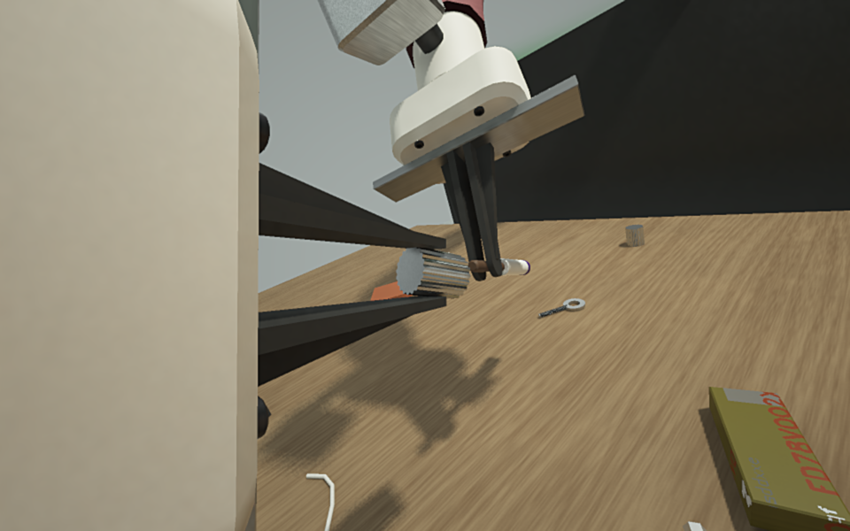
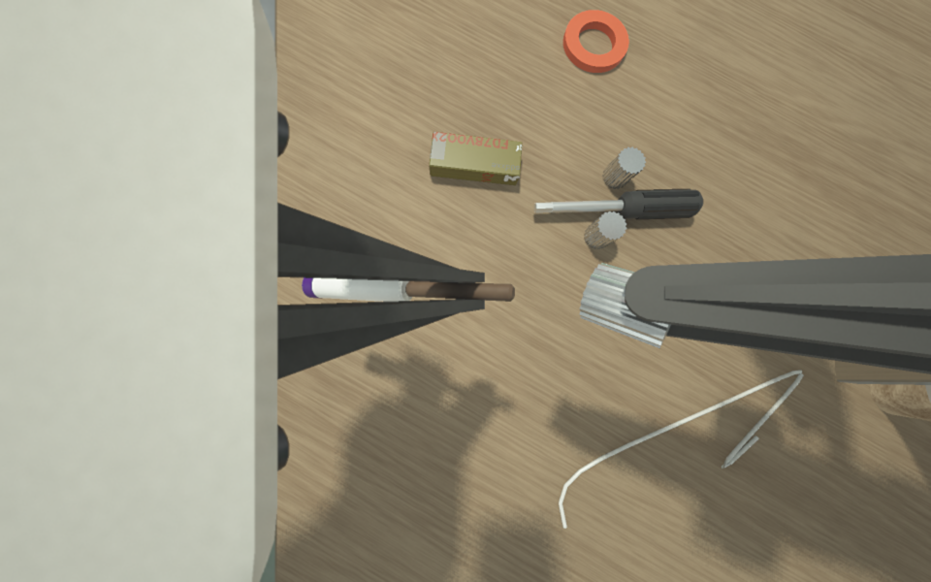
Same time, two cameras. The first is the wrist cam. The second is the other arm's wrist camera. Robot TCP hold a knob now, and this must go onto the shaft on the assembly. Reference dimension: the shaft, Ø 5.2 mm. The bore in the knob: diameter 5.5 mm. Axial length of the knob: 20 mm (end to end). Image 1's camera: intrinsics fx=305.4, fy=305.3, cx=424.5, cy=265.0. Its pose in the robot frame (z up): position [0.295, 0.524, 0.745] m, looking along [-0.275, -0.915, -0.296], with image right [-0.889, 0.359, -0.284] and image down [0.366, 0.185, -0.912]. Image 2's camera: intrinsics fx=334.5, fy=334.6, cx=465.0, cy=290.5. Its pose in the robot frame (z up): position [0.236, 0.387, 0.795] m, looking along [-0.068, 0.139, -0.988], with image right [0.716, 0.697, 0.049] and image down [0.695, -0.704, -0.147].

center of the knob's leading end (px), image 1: (454, 276)
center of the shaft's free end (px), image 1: (472, 266)
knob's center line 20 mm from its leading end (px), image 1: (410, 270)
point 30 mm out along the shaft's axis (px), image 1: (436, 264)
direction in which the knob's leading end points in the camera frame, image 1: [0.79, 0.14, 0.60]
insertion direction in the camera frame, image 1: [0.55, 0.02, 0.84]
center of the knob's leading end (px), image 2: (592, 291)
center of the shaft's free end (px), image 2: (513, 292)
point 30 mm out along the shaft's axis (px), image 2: (627, 297)
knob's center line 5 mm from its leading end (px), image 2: (610, 297)
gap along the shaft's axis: 21.3 mm
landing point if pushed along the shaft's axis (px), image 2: (517, 288)
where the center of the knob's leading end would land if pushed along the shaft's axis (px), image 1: (477, 276)

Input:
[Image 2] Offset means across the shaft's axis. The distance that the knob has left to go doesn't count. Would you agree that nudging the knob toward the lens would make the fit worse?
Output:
No

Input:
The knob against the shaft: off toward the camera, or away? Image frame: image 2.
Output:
away

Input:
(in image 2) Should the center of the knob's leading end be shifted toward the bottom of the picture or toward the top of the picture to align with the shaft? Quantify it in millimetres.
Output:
down, 1.3 mm

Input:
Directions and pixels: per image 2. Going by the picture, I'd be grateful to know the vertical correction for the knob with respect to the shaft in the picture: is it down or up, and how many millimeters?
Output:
Down, 1.3 mm

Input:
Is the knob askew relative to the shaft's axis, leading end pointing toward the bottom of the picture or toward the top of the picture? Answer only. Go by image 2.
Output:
up

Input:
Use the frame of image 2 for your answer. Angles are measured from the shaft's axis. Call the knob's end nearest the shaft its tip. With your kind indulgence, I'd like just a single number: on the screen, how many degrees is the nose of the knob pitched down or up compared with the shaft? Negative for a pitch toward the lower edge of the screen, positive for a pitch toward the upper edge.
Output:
+17°

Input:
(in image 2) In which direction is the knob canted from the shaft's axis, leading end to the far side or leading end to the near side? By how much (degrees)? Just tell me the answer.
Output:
far side, 12 degrees
